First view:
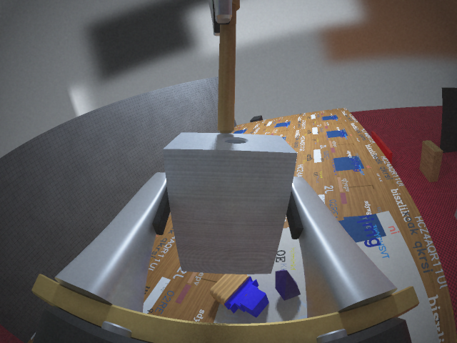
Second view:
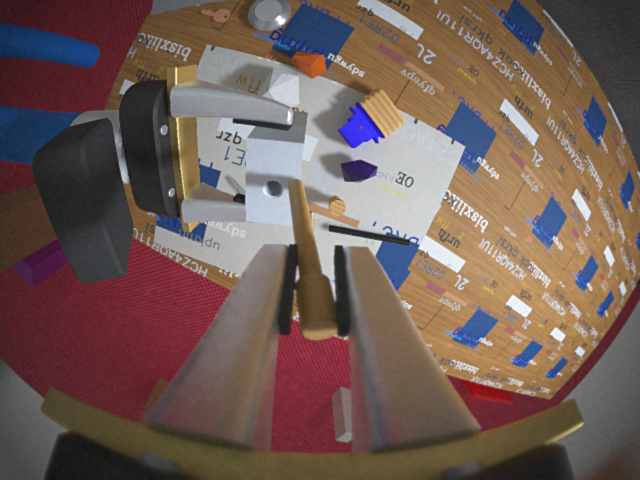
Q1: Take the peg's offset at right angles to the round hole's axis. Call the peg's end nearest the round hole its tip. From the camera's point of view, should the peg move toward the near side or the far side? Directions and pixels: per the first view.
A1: Toward the near side.
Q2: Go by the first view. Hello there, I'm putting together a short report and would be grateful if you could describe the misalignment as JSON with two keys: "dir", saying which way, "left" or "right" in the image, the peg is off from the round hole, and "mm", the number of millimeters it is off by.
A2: {"dir": "left", "mm": 3.5}
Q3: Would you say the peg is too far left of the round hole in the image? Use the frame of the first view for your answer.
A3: Yes
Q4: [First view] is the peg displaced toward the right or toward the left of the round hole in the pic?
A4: toward the left
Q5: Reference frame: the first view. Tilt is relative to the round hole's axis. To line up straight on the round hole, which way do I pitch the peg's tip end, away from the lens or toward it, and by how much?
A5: Away from the lens, 8°
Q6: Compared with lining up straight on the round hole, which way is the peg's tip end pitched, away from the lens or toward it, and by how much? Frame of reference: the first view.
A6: Toward the lens, 8°
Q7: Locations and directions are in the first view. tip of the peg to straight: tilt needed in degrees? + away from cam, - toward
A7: +8°
